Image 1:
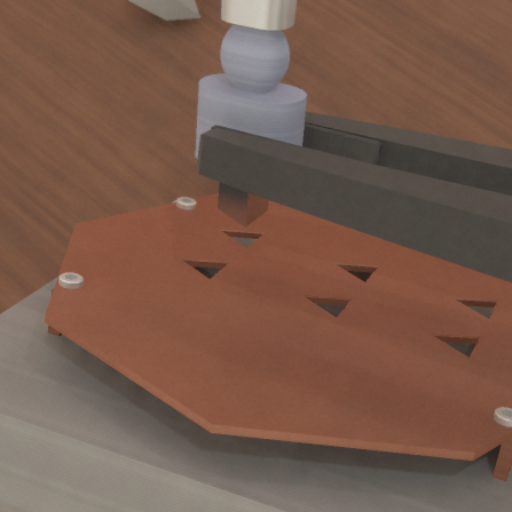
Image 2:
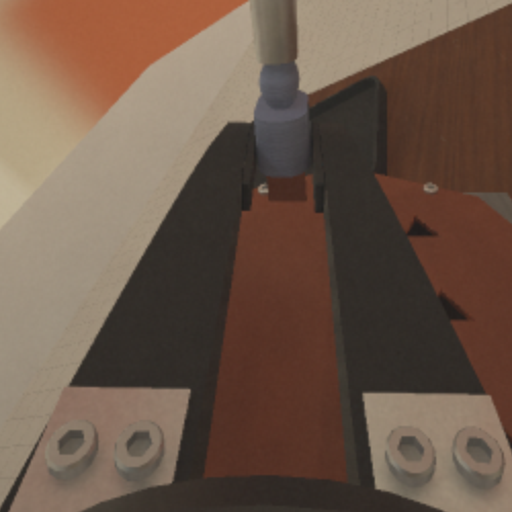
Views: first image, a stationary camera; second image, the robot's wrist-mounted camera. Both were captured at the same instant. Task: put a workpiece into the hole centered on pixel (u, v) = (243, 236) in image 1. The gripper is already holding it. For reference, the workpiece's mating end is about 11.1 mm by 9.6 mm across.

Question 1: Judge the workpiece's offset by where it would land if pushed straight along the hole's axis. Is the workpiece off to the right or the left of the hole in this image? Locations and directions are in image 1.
The left
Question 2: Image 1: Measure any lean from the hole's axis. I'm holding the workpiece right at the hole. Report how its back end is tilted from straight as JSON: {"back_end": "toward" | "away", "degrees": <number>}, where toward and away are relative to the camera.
{"back_end": "toward", "degrees": 2}
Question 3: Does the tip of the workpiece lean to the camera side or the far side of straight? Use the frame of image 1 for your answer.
It leans to the far side, by 2°.
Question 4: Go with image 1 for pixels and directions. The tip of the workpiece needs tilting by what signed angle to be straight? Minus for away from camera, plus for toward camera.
+2°
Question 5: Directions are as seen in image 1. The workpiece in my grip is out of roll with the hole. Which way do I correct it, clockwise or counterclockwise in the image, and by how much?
Counterclockwise, by 4°.
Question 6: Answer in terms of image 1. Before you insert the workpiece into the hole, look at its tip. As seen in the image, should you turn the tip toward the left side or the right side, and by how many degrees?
The left side, 5 degrees
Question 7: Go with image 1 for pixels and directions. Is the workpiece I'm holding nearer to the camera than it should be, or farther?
It's nearer than it should be.
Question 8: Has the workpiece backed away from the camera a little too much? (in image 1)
No
